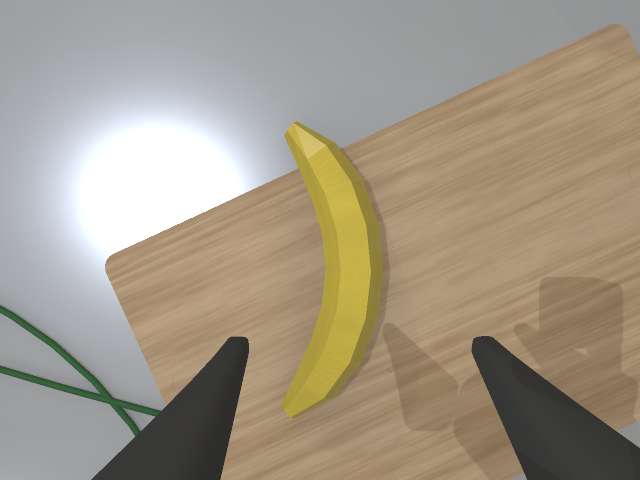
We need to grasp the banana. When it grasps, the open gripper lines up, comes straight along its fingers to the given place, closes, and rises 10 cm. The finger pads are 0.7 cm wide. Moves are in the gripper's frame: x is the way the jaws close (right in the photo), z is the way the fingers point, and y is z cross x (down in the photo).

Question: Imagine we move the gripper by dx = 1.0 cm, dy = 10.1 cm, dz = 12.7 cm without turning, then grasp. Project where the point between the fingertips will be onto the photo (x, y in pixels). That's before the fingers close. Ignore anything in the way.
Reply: (358, 376)

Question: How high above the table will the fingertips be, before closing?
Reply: -1.0 cm

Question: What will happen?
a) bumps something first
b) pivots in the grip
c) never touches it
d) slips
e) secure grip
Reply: a
